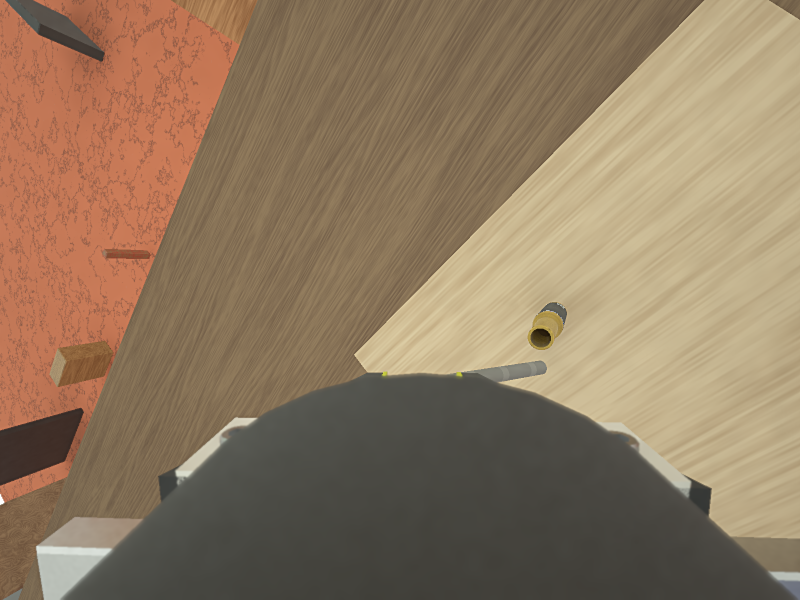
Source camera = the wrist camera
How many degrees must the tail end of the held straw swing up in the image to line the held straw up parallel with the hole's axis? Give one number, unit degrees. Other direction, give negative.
-3
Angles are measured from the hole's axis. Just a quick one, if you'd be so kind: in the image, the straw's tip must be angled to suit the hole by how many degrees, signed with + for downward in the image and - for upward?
-3°
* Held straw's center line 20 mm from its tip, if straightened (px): [536, 379]
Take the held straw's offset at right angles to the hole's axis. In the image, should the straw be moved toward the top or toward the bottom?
Top
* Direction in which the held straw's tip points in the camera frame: [0.83, 0.00, 0.55]
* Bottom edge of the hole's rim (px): [540, 347]
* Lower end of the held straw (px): [540, 367]
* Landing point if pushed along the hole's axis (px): [541, 365]
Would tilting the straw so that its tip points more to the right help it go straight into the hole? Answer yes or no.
no
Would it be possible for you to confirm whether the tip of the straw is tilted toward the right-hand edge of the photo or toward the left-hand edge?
It is tilted toward the right-hand edge.
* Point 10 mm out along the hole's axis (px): [538, 342]
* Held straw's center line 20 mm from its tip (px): [511, 372]
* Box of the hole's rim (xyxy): [530, 328, 551, 347]
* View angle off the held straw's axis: 36 degrees
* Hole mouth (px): [540, 337]
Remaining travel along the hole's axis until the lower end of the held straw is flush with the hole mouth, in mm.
Hard to tell from nearly end-on: probably 0 to 14 mm. A side view would help.
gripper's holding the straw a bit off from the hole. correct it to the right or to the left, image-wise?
to the left
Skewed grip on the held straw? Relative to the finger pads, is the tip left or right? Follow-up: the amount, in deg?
53 degrees right
